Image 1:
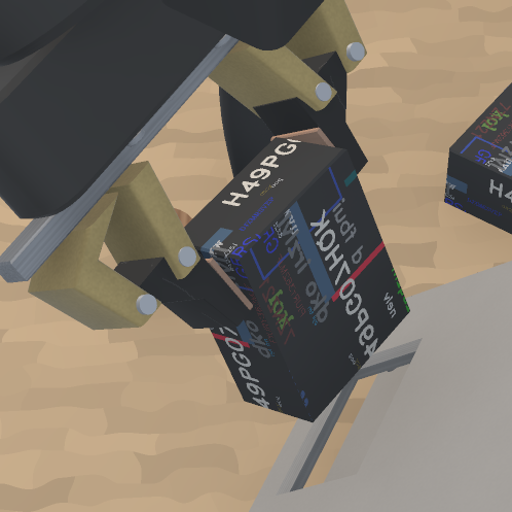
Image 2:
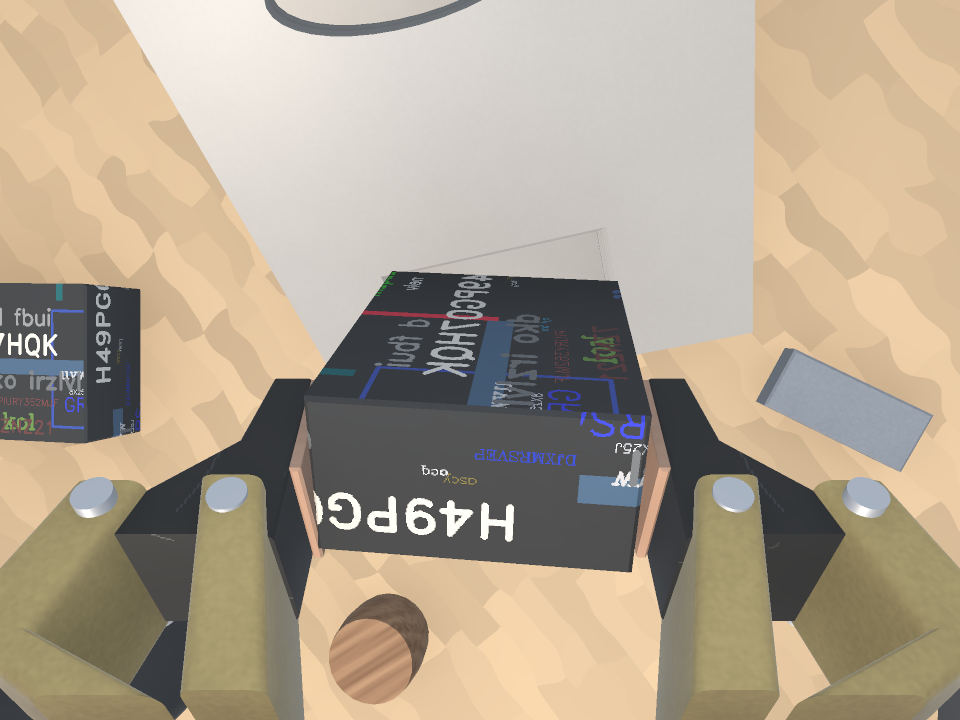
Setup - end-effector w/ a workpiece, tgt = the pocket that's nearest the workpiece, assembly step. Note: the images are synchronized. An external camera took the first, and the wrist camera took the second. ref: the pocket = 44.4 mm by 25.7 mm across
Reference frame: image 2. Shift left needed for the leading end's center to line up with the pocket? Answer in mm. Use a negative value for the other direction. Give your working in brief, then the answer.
Leading end at [501, 333], pocket at [506, 305]
Gap along the axis ≈ 19.5 mm
Pushed straight in, it lands at [498, 271]
Its miss has a component of 6.2 px left
Scale that way ≈ 4.6 px/mm
Offset = 6.2 / 4.6 = 1.3 mm
So: -1.3

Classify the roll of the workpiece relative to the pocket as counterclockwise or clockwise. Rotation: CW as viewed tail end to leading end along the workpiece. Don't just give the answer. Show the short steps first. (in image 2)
Across its leading end, its midline runs from [397, 327] to [608, 338]
Matched to the pocket, that would run from [401, 352] to [607, 312]
So it's rolled about 15° clockwise
So: clockwise

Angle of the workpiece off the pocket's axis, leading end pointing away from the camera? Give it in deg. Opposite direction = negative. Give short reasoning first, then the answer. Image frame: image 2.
If it were straight, the workpiece would be seen about 42° from end-on
It's seen about 22° from end-on
Its tail end leans 42 - 22 = 20° toward the camera, so its leading end points away from the camera
So: 20

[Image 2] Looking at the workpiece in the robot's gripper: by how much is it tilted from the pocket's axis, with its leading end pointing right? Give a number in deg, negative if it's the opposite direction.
5

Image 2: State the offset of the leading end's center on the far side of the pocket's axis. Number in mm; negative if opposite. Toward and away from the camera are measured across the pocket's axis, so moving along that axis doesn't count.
-9.5

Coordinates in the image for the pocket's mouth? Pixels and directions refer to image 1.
[349, 415]

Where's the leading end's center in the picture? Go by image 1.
[328, 357]

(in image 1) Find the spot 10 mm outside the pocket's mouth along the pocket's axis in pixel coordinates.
[326, 389]

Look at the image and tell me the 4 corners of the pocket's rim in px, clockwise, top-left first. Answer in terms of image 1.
[346, 367], [414, 344], [353, 469], [283, 488]

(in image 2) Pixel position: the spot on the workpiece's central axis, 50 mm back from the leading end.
[475, 476]

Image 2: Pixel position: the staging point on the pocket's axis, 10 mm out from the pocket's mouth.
[508, 335]

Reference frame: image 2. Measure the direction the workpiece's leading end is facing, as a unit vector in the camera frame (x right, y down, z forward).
[0.10, -0.41, 0.91]

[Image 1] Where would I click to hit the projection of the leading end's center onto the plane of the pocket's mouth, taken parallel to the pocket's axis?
[375, 409]

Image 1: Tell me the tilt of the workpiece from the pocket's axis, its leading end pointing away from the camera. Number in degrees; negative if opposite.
16
